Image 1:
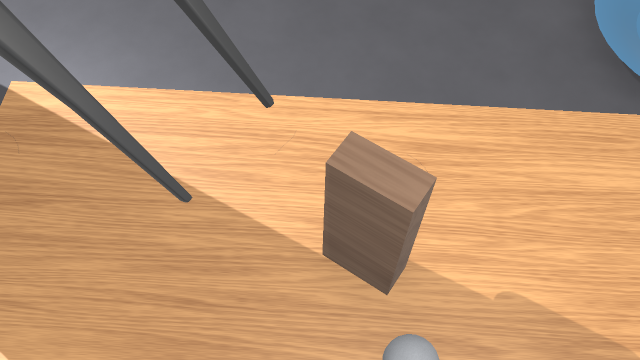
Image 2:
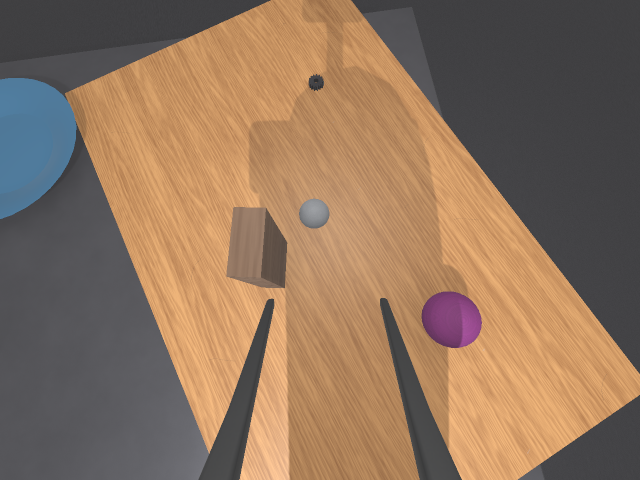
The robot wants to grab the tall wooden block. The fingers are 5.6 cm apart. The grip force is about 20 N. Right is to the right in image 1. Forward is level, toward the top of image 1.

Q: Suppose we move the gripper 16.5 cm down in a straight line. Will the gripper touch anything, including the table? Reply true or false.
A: false
